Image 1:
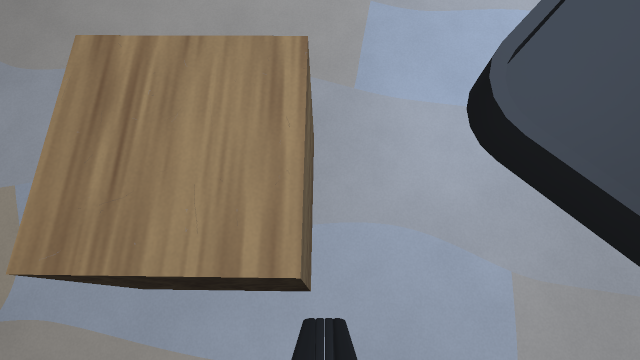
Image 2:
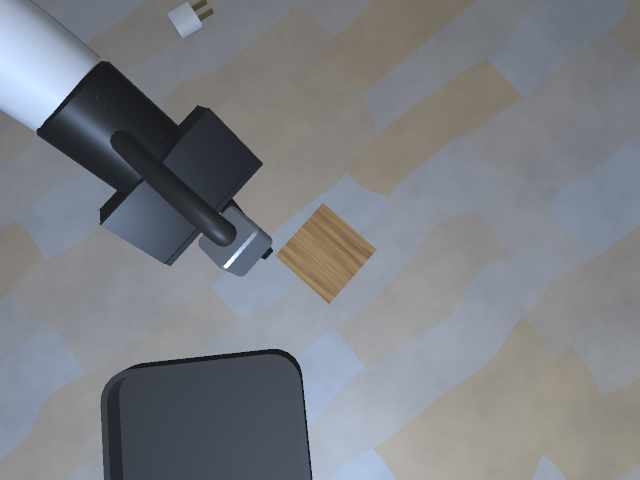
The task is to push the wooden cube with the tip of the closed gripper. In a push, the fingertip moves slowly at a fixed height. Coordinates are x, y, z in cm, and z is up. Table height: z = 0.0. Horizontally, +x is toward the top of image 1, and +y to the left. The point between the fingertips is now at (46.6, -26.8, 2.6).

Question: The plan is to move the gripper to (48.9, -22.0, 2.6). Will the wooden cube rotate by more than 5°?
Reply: Yes
